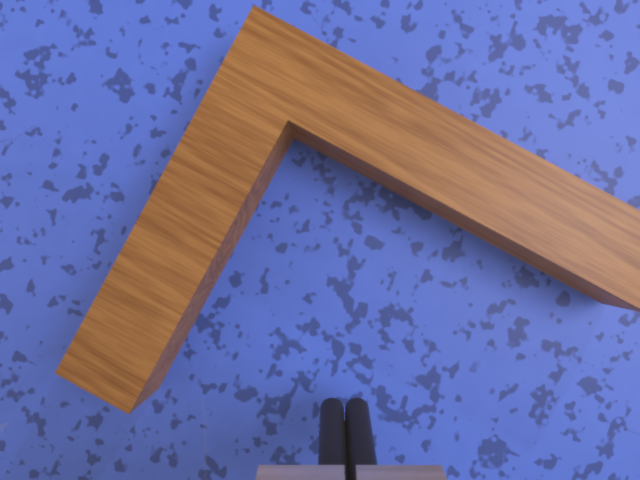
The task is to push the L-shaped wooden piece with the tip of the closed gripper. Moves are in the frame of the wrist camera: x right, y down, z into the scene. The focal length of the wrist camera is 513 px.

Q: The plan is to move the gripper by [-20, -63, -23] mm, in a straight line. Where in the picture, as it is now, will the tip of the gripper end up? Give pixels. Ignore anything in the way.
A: [260, 180]

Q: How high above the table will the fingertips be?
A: 39 mm

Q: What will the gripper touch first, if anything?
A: Nothing
